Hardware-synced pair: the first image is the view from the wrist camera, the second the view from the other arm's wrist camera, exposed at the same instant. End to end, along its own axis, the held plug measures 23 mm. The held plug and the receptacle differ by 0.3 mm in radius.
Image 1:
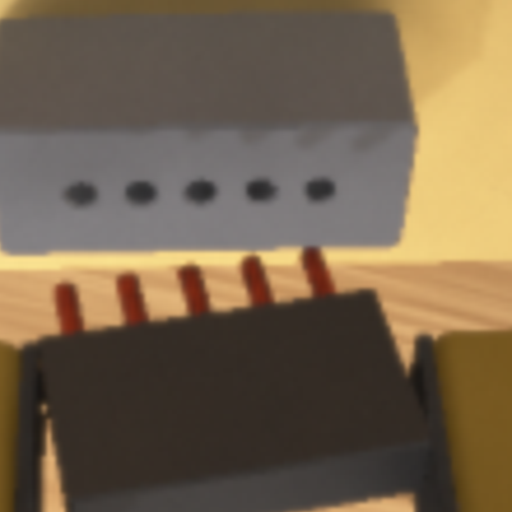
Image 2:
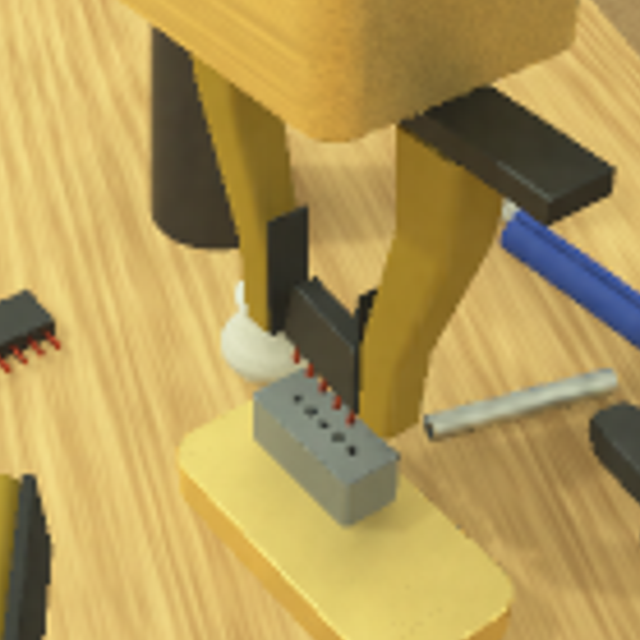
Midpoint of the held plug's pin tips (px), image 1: [189, 272]
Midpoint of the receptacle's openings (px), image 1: [201, 193]
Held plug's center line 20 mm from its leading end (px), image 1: [243, 463]
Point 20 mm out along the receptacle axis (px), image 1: [210, 382]
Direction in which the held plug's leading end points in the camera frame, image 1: [-0.17, -0.73, 0.67]
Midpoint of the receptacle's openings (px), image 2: [324, 423]
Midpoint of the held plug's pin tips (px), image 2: [323, 390]
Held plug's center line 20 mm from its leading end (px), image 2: [339, 330]
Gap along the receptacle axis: 9.2 mm
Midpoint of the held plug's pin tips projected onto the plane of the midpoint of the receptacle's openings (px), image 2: [322, 419]
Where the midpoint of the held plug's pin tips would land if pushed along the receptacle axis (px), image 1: [185, 190]

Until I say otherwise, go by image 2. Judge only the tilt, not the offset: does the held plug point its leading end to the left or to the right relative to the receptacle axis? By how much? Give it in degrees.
Left, 9°

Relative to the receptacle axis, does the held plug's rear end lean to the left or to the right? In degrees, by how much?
Right, 9°

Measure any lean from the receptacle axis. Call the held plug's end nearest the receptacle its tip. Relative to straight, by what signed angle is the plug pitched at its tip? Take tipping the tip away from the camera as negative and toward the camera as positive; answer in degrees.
-5°

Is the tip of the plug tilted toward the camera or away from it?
away

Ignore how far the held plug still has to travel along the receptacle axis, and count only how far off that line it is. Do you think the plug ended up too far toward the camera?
No

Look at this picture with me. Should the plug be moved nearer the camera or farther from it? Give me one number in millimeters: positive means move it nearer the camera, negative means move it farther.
+1.3 mm
